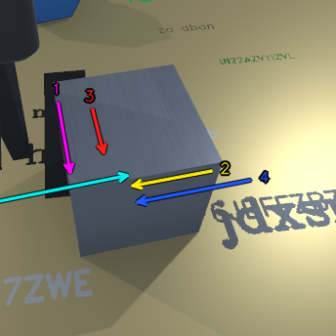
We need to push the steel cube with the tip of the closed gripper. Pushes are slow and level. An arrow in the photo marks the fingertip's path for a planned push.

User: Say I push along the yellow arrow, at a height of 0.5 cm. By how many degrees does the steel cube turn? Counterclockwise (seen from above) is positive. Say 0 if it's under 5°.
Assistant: 0
